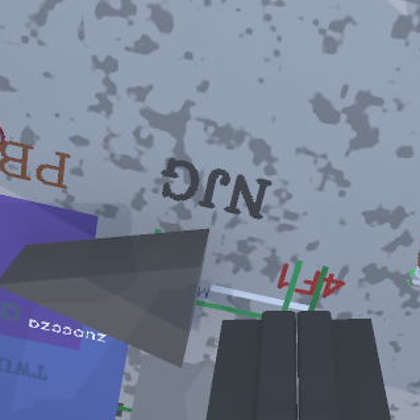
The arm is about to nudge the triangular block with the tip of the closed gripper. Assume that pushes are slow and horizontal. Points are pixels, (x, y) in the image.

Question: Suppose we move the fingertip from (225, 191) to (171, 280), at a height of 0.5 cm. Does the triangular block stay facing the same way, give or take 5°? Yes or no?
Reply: No
